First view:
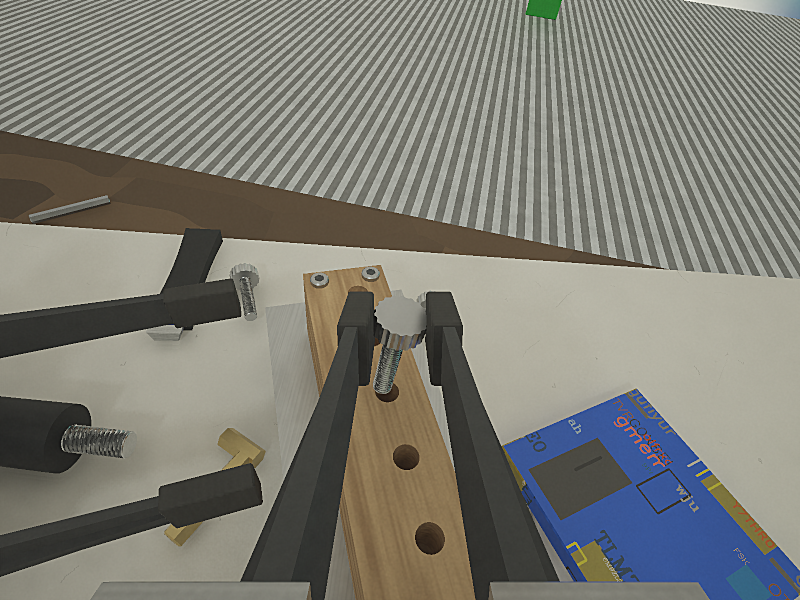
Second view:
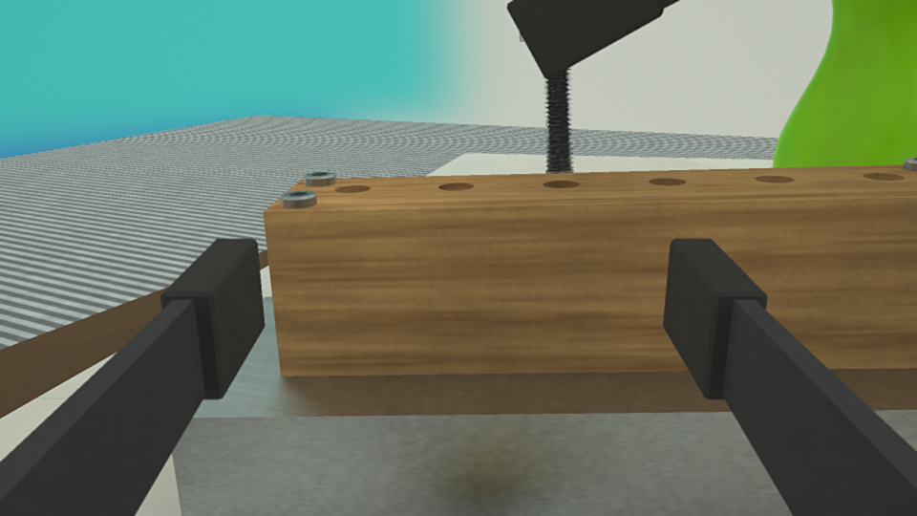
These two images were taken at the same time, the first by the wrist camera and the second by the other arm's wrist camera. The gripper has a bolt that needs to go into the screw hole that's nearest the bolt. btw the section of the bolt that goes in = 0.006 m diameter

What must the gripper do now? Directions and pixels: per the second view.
Tilt the bolt's top 6° toward the camera, pivoting on its tip. Move the bolt 1.8 mm away from the camera. Then guide it straight in.
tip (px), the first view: (381, 386)
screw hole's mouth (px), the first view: (387, 391)
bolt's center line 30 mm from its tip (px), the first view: (400, 319)
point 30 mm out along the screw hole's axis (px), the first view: (395, 329)
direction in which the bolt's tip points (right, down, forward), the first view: [-0.19, 0.71, 0.68]
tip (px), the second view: (559, 172)
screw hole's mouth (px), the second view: (561, 184)
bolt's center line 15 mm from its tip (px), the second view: (557, 96)
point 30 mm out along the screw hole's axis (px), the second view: (561, 32)
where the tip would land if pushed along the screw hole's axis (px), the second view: (559, 186)
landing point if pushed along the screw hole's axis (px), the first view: (381, 391)
